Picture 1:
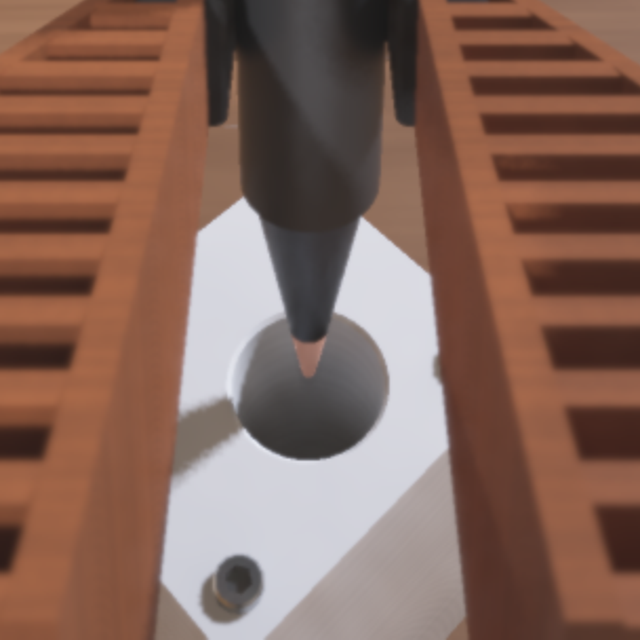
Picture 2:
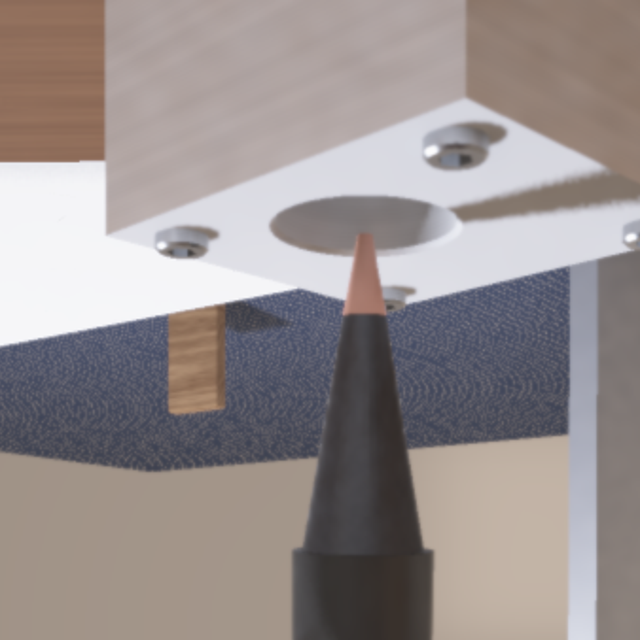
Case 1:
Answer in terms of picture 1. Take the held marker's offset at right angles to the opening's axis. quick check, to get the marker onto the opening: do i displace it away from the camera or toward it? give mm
toward the camera, 1.1 mm
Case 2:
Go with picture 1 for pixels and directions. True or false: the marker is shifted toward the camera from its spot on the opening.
False
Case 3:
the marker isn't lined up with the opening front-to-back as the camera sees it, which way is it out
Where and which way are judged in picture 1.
back, away from the camera
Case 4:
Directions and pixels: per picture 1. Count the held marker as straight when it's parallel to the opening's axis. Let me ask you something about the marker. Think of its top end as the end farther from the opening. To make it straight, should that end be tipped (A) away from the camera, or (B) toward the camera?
B
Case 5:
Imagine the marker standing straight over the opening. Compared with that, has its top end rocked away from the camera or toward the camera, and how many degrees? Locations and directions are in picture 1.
Away from the camera, 7 degrees.
